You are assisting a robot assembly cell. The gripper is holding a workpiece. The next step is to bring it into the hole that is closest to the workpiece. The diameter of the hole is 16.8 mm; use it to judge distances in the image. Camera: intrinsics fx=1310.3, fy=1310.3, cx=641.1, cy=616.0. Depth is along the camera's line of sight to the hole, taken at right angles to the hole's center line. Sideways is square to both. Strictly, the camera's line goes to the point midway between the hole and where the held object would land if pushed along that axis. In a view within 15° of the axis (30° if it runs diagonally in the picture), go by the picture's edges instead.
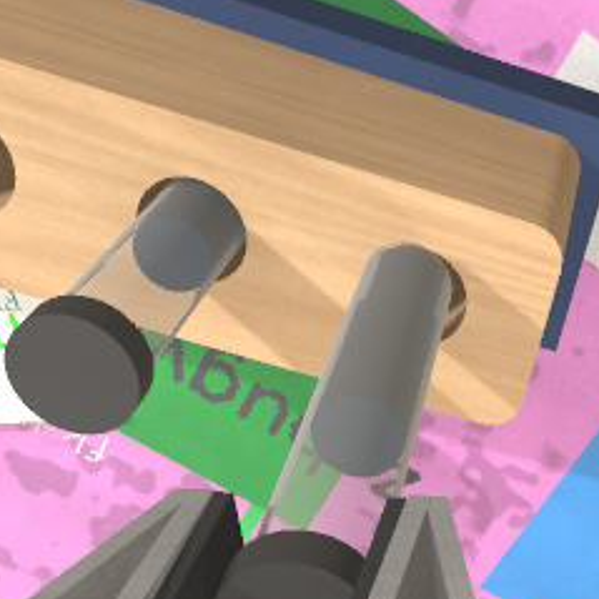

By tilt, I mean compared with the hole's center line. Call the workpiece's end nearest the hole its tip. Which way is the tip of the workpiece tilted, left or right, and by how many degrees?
Left, 2 degrees

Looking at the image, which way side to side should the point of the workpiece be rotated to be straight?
Right

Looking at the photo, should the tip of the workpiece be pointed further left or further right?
It should be pointed further right.

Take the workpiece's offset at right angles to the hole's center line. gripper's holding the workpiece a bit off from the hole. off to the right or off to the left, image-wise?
to the left

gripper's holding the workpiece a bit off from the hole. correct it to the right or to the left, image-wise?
to the right

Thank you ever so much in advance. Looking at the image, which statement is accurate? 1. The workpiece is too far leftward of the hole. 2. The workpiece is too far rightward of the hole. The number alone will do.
1

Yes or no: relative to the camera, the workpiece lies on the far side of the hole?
No

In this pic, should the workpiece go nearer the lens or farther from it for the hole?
Farther
